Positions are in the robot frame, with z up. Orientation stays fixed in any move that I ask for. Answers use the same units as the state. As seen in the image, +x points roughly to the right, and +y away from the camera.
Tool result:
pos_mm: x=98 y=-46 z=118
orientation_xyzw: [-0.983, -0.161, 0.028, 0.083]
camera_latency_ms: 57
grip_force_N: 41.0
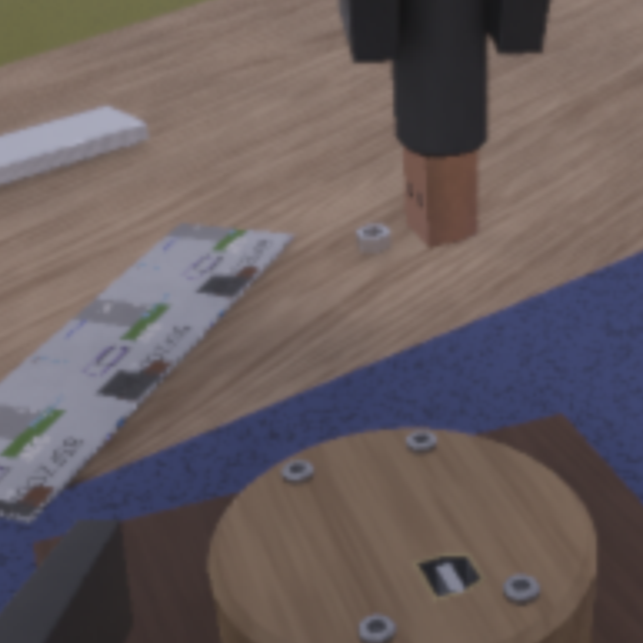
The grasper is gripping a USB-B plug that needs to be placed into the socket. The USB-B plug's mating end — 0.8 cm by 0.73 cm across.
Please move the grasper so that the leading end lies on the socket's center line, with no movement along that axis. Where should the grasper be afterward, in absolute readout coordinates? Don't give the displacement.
x=98 y=-46 z=118

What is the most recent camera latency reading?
57 ms

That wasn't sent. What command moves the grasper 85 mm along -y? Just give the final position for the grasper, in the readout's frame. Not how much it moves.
x=98 y=-131 z=118
